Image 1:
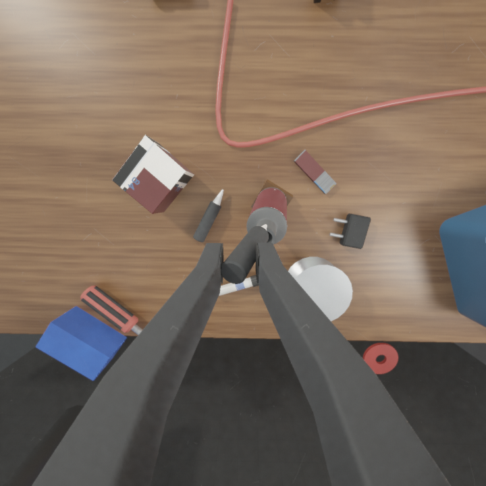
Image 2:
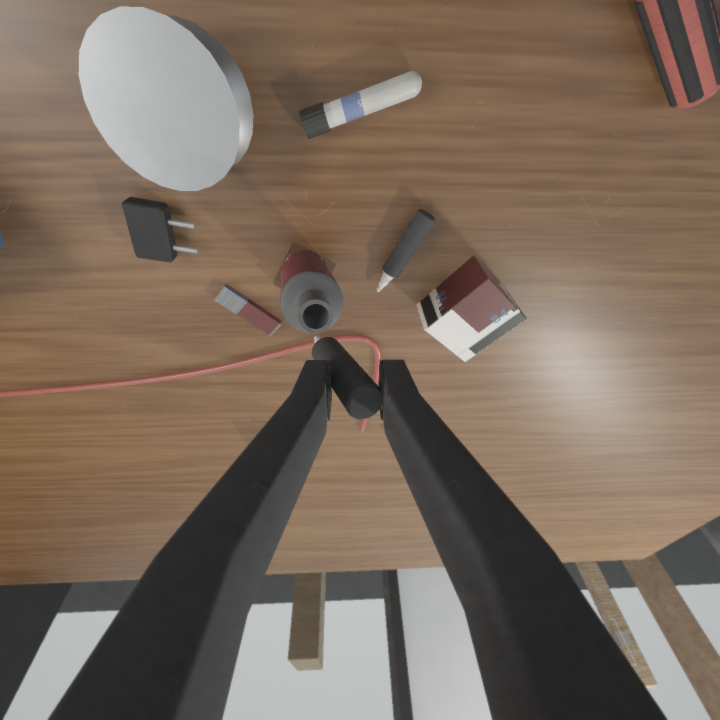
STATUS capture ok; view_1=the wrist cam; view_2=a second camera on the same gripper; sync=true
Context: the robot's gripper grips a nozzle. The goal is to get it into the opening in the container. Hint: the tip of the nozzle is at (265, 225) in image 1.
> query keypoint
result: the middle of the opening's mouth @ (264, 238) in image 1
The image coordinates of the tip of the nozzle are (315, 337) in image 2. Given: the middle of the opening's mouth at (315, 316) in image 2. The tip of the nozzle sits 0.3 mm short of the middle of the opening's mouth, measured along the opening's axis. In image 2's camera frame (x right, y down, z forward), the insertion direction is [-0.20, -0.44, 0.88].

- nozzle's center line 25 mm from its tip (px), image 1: (256, 238)
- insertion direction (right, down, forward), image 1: [0.17, -0.44, 0.88]
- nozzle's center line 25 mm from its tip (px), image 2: (329, 355)
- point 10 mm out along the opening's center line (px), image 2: (317, 323)
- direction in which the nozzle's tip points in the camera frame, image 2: [-0.37, -0.40, 0.84]
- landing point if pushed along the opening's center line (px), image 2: (315, 337)
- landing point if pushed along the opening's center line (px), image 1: (265, 225)
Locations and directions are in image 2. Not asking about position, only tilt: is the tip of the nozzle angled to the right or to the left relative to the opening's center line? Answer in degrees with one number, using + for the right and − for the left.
-10
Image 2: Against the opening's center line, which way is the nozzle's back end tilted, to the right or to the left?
right
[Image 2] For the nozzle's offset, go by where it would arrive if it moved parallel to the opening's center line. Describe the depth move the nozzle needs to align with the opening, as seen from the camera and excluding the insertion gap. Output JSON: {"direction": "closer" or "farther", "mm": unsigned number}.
{"direction": "closer", "mm": 11.6}
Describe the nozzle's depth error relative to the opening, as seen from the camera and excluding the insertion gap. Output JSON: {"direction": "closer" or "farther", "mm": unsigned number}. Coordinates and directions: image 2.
{"direction": "farther", "mm": 11.6}
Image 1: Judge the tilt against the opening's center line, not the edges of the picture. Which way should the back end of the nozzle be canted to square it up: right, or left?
It should be canted right.
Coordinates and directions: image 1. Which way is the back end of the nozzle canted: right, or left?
It's canted left.
